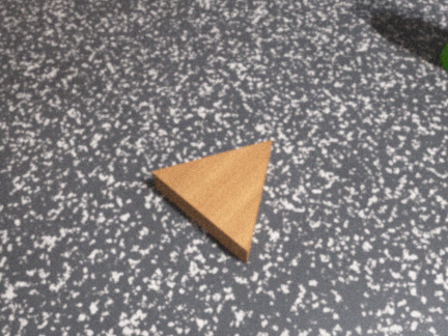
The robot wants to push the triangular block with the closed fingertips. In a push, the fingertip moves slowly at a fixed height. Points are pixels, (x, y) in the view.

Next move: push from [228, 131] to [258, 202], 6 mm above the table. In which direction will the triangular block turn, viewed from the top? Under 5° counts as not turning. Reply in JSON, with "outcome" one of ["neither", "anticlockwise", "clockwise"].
{"outcome": "clockwise"}
